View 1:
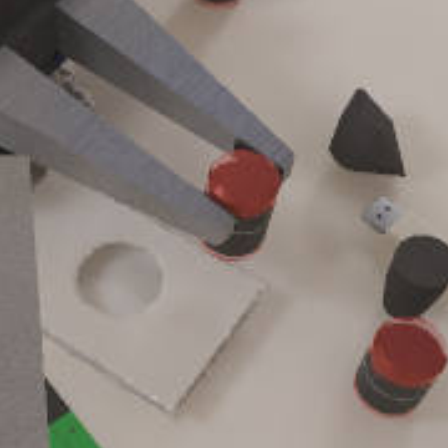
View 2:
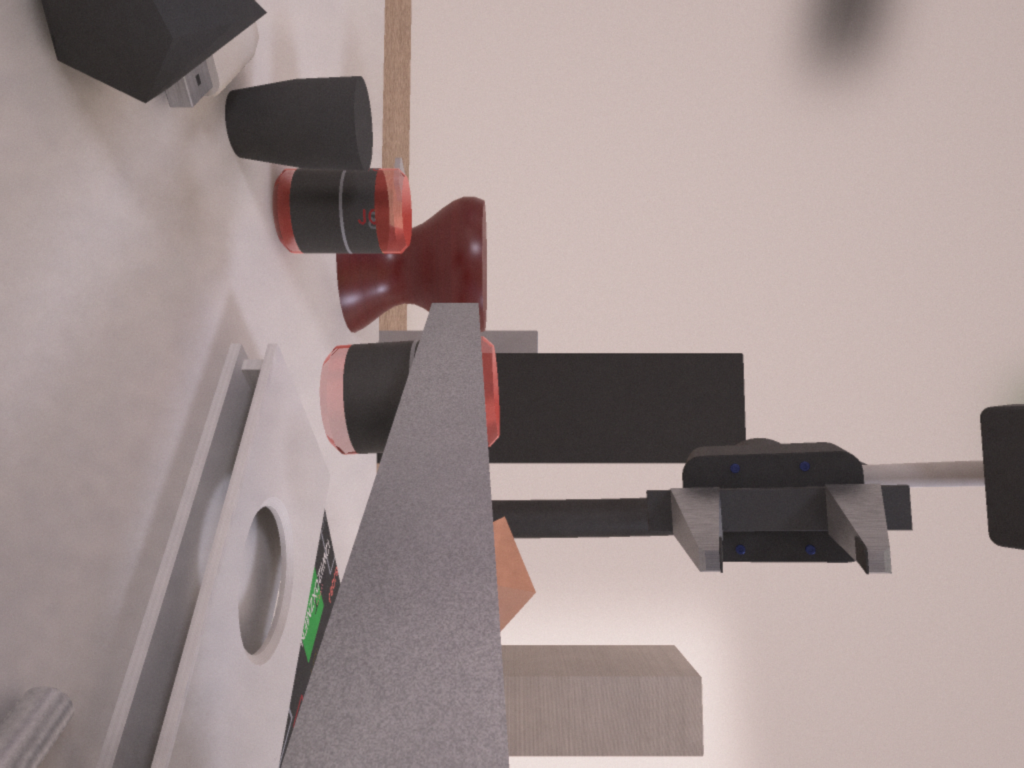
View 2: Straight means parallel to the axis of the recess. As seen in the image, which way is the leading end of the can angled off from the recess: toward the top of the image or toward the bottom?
bottom
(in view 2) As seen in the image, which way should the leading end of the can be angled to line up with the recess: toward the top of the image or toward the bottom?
top
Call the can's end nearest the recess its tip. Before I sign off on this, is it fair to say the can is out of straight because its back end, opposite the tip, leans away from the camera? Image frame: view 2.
No
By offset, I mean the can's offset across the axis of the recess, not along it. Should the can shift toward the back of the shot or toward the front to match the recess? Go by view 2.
Toward the back
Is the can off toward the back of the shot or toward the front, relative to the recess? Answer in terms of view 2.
Toward the front
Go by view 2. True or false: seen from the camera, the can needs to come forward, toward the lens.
False
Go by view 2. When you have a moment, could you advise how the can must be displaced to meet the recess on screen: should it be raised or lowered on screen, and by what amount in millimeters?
Lowered, 39.3 mm
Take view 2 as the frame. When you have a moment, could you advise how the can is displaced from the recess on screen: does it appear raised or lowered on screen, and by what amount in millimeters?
Raised, 39.3 mm
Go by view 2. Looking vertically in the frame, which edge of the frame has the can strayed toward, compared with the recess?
The top edge
